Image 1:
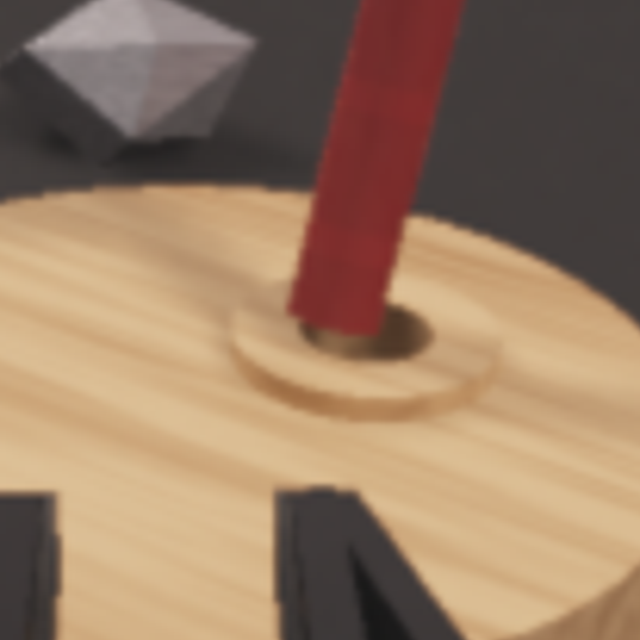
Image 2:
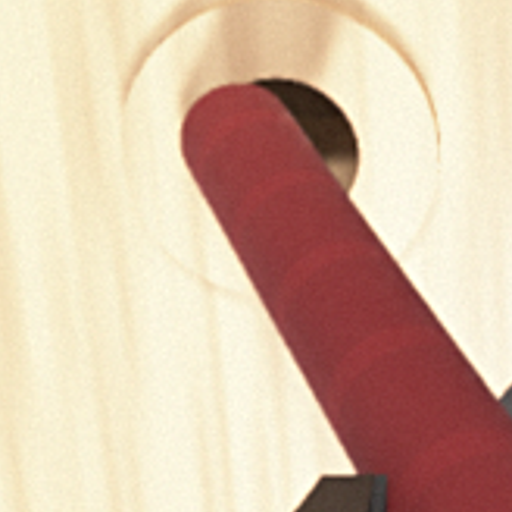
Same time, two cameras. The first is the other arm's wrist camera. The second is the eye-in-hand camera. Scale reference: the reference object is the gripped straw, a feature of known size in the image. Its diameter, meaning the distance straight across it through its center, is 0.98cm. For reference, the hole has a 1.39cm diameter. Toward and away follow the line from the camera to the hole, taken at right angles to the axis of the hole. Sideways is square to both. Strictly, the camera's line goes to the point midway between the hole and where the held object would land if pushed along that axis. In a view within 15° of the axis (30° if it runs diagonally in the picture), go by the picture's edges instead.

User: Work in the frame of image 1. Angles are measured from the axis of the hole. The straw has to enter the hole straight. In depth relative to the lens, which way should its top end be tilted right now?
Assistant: Toward the lens
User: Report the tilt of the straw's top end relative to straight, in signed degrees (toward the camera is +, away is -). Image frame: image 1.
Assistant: -16°
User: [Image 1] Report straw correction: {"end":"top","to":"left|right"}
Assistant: {"end":"top","to":"left"}
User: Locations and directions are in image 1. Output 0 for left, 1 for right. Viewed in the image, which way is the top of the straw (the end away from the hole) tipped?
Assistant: 1
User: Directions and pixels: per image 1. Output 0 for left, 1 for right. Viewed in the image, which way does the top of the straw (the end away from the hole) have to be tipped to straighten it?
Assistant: 0
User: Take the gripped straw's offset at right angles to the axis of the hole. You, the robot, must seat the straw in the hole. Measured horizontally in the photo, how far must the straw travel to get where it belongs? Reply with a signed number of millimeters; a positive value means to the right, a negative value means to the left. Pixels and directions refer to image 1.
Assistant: +3.6 mm
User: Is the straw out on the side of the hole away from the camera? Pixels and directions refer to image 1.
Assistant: No
